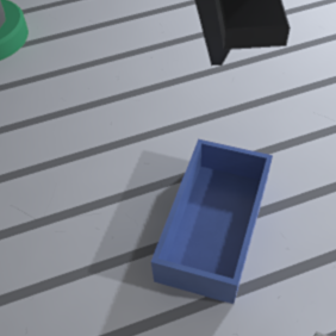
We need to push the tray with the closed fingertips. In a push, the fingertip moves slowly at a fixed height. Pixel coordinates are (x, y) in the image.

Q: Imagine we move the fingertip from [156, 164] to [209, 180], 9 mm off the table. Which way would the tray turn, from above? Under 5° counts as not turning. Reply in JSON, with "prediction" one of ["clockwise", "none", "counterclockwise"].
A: {"prediction": "clockwise"}
